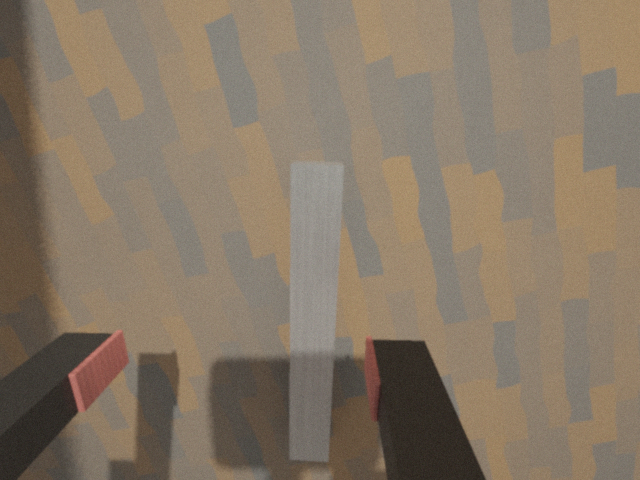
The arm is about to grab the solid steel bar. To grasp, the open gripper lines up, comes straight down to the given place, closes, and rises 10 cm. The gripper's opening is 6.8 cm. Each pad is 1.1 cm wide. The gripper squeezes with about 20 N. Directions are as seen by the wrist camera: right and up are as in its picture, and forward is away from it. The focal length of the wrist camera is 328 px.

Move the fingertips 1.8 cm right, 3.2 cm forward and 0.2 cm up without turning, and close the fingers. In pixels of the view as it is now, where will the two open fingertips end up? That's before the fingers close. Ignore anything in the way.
(221, 313) and (400, 317)

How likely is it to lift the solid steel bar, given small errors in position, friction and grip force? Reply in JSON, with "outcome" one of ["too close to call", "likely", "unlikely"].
{"outcome": "likely"}
